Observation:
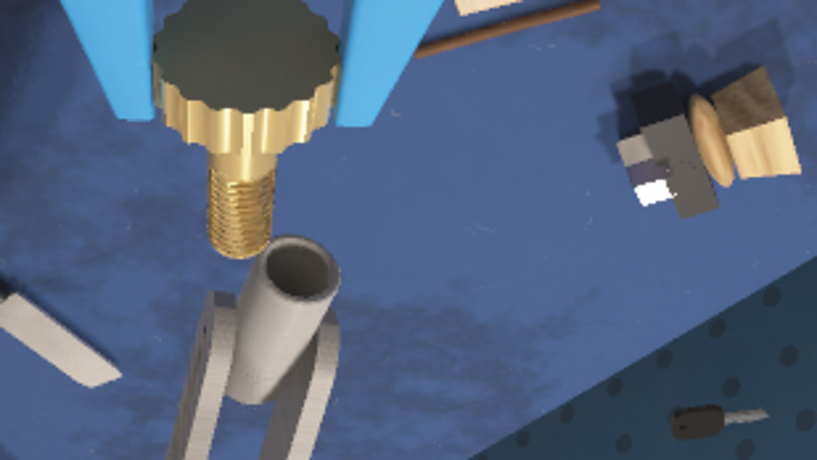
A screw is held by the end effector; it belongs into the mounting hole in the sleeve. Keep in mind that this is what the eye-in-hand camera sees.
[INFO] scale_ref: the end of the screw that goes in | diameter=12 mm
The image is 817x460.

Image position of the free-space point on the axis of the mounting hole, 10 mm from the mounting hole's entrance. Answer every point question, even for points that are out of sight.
(313, 236)
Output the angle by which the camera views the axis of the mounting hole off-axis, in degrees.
41
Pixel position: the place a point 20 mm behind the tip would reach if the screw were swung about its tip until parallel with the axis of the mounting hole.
(266, 164)
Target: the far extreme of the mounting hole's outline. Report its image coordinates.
(307, 244)
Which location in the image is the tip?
(239, 234)
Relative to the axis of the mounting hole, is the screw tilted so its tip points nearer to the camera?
No
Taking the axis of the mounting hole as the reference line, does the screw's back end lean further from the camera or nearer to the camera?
Nearer
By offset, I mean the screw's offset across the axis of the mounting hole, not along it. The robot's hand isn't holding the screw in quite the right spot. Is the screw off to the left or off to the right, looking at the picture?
It's off to the left.
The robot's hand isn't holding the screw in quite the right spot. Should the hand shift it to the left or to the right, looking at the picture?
It should shift it to the right.
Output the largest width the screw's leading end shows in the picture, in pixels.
61
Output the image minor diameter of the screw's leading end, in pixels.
48
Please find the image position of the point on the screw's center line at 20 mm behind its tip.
(241, 165)
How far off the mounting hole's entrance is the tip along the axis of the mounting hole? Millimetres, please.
8.7 mm
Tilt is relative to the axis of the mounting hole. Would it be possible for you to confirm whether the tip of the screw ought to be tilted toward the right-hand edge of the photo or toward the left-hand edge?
It ought to be tilted toward the left-hand edge.
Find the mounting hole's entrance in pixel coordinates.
(298, 267)
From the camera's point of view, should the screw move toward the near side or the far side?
Toward the far side.
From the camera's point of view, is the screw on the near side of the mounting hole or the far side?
The near side.
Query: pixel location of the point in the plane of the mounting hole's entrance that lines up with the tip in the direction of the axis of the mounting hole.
(228, 262)
